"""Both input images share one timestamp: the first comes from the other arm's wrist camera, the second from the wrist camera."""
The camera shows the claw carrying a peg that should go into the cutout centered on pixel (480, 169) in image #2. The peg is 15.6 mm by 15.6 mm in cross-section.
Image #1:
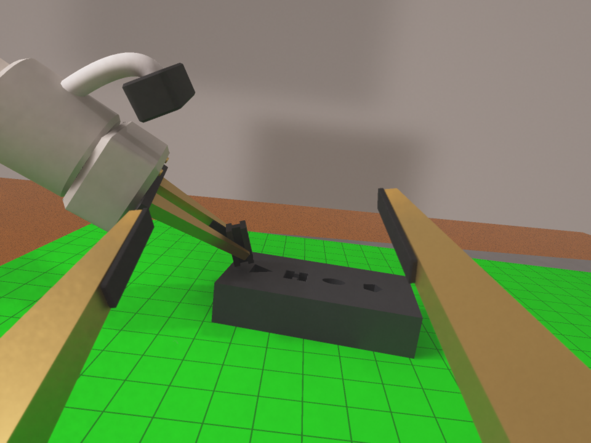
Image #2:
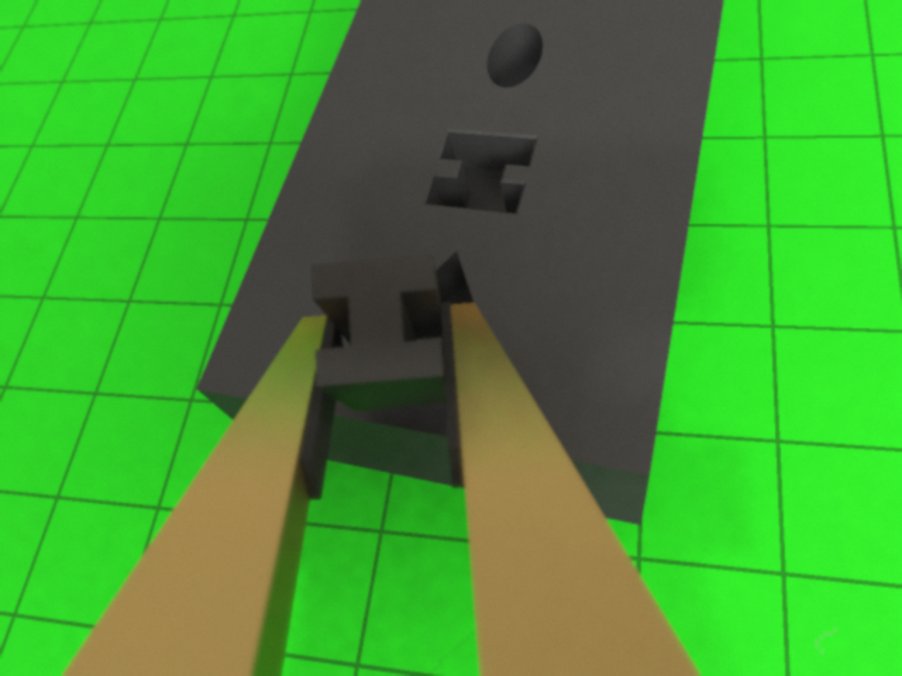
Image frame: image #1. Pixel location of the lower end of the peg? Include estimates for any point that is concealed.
(243, 260)
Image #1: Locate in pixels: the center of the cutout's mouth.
(296, 275)
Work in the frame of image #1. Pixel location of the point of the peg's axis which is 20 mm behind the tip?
(238, 238)
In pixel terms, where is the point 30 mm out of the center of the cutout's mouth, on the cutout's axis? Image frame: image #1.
(300, 239)
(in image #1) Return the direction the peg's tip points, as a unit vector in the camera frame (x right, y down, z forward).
[0.15, 0.90, 0.41]
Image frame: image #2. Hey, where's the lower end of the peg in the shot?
(398, 360)
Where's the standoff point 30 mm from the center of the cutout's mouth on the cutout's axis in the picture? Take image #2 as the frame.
(453, 45)
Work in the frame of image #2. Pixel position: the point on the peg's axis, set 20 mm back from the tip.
(385, 336)
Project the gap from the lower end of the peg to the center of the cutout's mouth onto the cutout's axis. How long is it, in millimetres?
4.5 mm
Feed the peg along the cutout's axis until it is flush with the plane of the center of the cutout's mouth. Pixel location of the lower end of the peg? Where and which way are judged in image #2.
(404, 371)
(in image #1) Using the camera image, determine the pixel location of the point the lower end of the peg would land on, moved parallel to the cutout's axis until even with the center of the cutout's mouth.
(243, 265)
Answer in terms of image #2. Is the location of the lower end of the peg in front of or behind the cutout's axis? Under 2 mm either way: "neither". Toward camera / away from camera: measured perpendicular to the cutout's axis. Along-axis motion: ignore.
In front
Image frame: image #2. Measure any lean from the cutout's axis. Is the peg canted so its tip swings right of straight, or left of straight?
Left
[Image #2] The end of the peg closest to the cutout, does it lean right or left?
It leans left.
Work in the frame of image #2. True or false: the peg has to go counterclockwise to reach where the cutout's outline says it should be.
False.
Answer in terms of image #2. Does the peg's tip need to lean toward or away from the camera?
It needs to lean toward the camera.
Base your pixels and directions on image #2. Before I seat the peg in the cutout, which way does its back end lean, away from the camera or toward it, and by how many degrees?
Toward the camera, by 18.2 degrees.
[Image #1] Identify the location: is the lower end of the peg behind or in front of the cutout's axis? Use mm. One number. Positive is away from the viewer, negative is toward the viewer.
9.9
